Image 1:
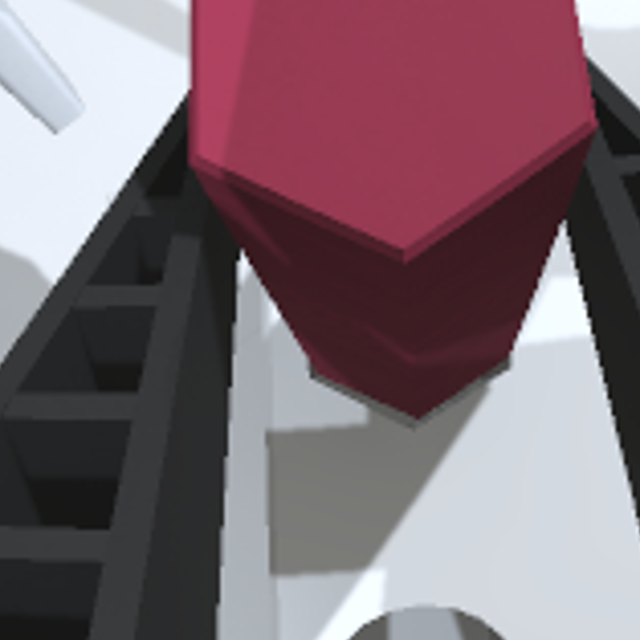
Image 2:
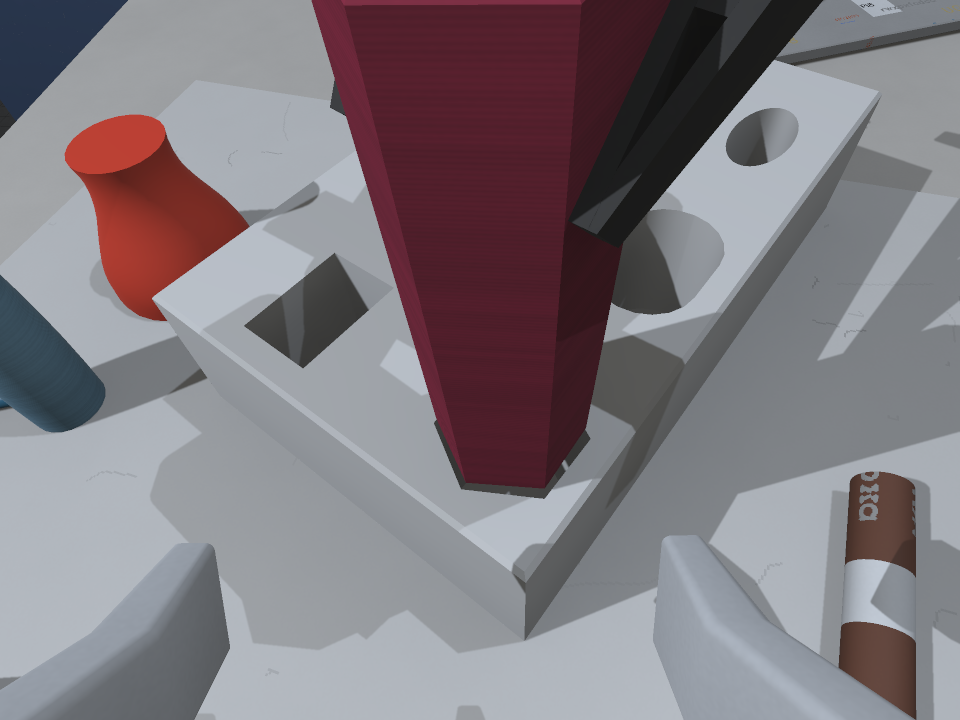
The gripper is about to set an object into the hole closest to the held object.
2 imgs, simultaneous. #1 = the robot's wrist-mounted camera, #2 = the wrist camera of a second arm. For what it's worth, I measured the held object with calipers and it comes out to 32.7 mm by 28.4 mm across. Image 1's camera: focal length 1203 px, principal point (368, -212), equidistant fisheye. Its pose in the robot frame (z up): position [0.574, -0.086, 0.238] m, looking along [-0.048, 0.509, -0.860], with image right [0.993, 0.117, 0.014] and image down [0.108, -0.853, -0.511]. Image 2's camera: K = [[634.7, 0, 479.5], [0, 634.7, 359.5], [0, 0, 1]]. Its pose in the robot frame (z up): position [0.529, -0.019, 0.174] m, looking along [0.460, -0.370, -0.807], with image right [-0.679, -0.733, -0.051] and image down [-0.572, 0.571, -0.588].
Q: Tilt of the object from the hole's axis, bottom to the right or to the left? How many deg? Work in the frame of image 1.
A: 3.5° right
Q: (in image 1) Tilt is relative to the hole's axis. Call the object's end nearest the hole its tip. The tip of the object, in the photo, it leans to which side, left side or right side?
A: right
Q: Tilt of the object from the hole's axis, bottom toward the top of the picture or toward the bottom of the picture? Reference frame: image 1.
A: Down
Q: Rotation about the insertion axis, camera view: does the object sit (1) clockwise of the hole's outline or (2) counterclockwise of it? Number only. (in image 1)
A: 2
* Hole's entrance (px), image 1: (408, 317)
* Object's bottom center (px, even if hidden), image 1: (409, 314)
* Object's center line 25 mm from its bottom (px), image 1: (405, 279)
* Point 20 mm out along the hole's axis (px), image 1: (414, 303)
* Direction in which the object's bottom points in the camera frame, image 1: [0.05, 0.59, 0.81]
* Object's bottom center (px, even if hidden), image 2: (510, 424)
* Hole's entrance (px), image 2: (510, 430)
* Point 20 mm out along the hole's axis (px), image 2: (509, 380)
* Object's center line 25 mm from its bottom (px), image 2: (507, 369)
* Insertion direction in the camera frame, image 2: [0.05, 0.59, 0.81]
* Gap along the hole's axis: 3 mm
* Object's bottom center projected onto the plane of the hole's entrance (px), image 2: (510, 431)
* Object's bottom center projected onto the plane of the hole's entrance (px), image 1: (408, 316)
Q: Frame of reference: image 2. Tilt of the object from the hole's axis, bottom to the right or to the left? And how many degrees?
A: 0.7° right
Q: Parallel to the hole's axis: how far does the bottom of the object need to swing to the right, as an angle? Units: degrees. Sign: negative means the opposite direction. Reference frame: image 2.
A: -0.7
